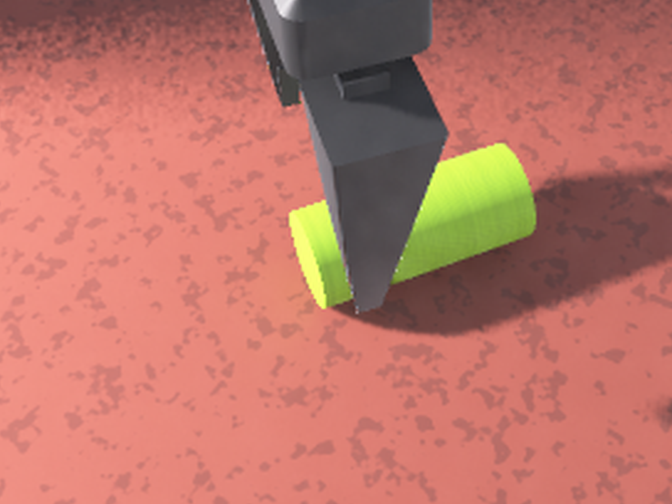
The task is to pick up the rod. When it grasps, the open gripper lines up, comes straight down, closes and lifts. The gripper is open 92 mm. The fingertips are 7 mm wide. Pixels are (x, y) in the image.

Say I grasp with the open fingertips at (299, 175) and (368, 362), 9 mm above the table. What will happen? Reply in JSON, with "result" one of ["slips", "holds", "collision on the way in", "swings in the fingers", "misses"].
{"result": "holds"}
